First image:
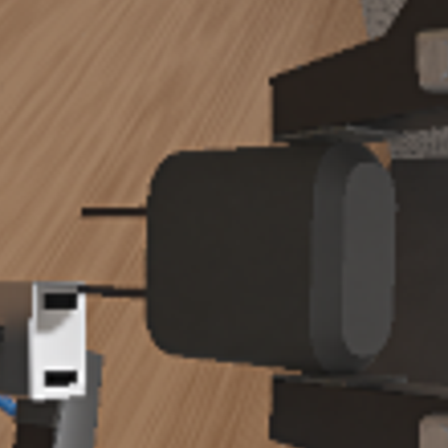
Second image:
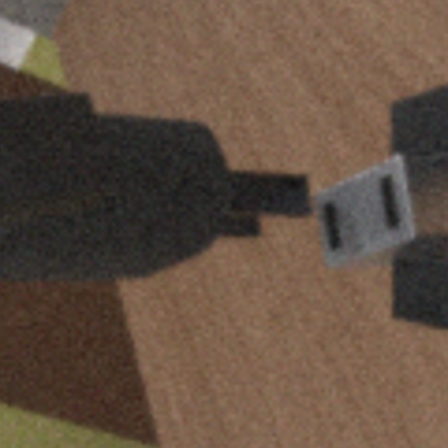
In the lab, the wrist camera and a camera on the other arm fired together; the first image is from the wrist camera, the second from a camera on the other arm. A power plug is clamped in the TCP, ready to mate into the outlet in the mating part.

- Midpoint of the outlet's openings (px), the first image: (60, 340)
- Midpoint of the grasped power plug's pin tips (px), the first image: (92, 251)
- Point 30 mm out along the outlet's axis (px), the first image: (196, 348)
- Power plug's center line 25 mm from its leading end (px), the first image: (205, 254)
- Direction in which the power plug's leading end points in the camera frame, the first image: [-0.61, -0.04, 0.79]
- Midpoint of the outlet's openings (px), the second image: (359, 214)
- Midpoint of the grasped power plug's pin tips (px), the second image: (283, 207)
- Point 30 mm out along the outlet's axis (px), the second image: (177, 210)
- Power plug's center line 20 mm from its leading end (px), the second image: (172, 203)
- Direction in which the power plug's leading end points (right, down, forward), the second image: [0.87, 0.01, 0.49]
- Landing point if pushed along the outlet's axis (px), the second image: (293, 208)
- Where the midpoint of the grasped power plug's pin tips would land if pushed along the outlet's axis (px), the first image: (83, 251)
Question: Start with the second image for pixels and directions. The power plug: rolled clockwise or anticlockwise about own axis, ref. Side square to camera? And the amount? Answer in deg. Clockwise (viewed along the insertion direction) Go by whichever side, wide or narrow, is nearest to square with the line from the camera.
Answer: 17° anticlockwise
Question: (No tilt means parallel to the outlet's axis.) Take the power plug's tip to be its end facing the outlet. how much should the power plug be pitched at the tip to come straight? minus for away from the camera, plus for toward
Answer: +2°
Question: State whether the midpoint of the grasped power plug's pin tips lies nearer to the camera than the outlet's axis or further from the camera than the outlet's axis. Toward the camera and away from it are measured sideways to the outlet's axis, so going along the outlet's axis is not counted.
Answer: Further
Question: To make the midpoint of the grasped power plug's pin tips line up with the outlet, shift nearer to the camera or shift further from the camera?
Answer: Nearer
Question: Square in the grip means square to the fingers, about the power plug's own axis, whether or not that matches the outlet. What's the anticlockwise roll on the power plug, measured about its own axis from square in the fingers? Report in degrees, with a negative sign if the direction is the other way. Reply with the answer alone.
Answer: 0
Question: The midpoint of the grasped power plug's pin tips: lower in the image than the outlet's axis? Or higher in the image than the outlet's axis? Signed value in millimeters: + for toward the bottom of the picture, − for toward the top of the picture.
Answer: -0.7
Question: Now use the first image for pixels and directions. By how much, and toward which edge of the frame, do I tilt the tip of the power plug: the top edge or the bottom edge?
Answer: 2° toward the bottom edge
